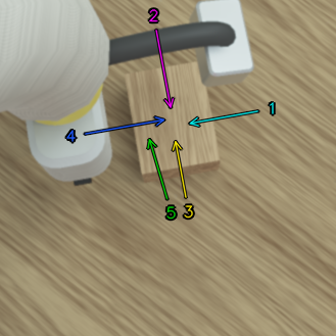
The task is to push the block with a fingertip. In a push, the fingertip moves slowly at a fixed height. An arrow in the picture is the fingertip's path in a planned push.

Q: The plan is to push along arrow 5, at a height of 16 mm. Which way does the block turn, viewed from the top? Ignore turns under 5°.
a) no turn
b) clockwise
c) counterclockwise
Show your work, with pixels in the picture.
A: The push goes from (167, 199) to (149, 139).
In the picture, it goes mostly up.
The center of mass is at (172, 123).
The push's line passes left of the center of mass.
Pushing up, left of the center of mass, turns it clockwise.
Answer: b
